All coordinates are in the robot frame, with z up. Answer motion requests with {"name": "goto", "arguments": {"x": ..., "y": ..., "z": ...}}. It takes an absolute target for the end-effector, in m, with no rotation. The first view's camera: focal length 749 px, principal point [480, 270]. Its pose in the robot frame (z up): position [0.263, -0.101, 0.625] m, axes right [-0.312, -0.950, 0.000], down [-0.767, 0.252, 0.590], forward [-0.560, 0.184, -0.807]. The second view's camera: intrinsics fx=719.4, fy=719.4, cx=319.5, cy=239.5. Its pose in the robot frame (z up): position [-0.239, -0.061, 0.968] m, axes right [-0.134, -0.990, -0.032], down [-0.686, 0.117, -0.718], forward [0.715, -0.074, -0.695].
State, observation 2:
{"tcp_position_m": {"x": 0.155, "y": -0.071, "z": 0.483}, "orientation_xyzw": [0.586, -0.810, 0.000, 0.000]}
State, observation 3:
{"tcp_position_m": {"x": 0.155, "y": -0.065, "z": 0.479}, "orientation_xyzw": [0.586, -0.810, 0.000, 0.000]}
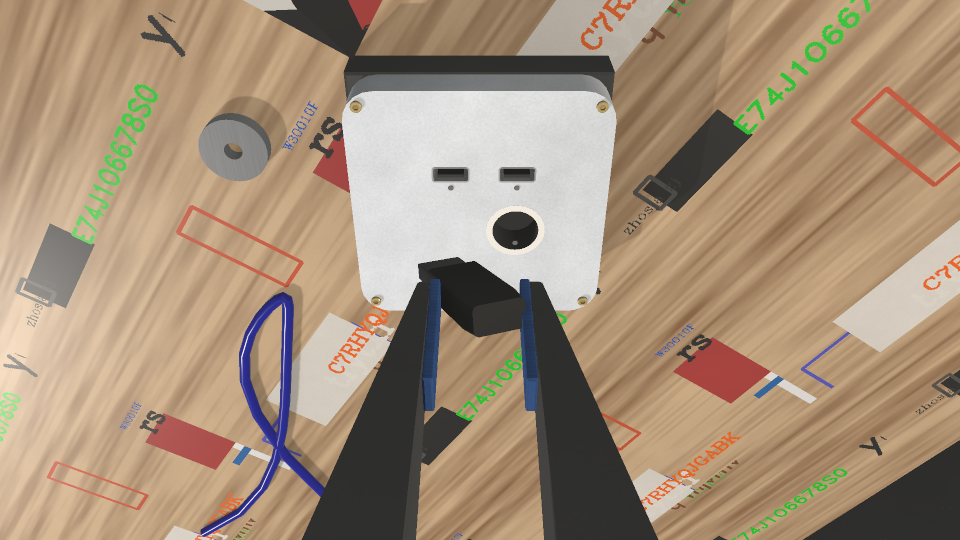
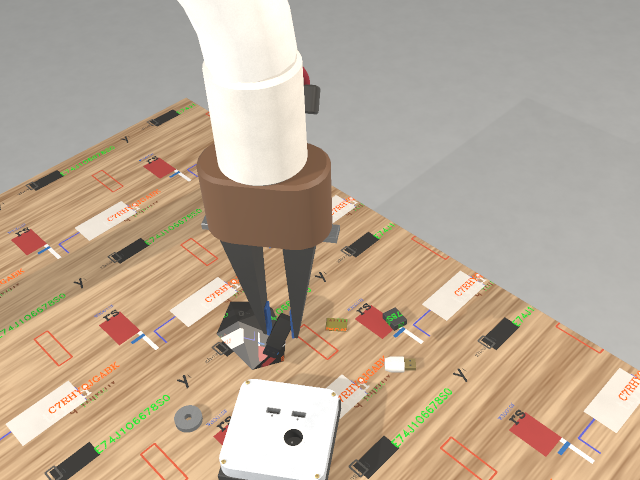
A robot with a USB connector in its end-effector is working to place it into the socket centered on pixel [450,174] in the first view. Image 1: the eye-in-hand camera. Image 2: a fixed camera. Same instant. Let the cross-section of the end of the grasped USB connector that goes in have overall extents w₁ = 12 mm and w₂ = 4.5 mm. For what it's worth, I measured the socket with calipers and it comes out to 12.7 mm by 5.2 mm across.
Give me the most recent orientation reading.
[0.586, -0.810, 0.000, 0.000]
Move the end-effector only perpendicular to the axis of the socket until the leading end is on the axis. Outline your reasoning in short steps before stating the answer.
Now at {"x": 0.155, "y": -0.065, "z": 0.479}
Move by {"x": -0.010, "y": 0.003, "z": 0.000}
x: 0.155 - 0.010 = 0.145
y: -0.065 + 0.003 = -0.062
z: 0.479 + 0.000 = 0.479
Final answer: {"name": "goto", "arguments": {"x": 0.145, "y": -0.062, "z": 0.479}}
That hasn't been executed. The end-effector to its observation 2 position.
{"name": "goto", "arguments": {"x": 0.155, "y": -0.071, "z": 0.483}}
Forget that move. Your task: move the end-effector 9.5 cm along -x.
{"name": "goto", "arguments": {"x": 0.060, "y": -0.065, "z": 0.479}}
